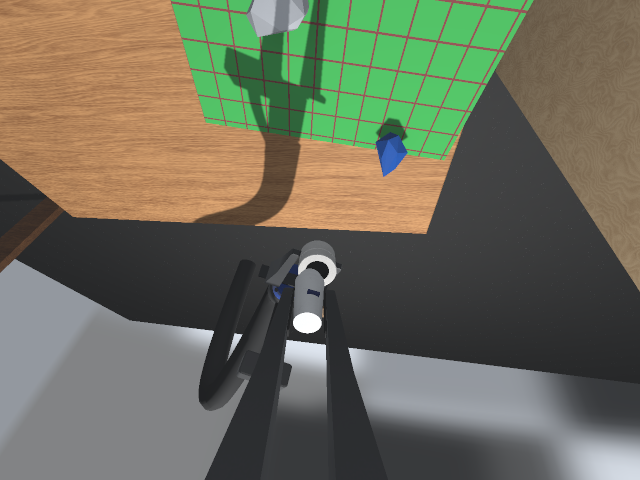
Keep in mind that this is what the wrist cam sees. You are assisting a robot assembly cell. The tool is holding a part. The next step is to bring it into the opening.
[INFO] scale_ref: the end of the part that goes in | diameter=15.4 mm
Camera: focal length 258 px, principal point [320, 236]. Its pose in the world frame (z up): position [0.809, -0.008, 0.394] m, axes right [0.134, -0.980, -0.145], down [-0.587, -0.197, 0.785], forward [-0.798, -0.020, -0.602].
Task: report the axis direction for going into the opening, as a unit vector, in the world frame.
[-0.48, 0.07, -0.88]
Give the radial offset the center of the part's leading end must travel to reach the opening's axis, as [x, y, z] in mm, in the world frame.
[-1.6, -5.3, 0.4]
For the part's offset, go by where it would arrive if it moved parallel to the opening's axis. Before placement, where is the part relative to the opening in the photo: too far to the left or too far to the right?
It's too far to the left.
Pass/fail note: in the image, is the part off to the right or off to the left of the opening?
Off to the left
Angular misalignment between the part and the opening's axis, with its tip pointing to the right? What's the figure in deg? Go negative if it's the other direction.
0.1
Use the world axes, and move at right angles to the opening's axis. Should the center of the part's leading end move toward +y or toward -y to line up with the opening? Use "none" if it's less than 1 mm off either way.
-y
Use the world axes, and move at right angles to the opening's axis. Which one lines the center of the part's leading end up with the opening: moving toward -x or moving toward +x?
-x
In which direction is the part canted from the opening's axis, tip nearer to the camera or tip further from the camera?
nearer
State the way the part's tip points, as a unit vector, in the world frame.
[-0.43, 0.07, -0.90]
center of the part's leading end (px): [310, 276]
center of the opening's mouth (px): [317, 271]
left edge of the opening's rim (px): [305, 270]
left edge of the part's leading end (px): [300, 276]
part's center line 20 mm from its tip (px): [308, 295]
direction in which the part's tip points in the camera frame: [0.00, -0.47, 0.88]
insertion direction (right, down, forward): [0.00, -0.42, 0.91]
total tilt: 3.0 degrees
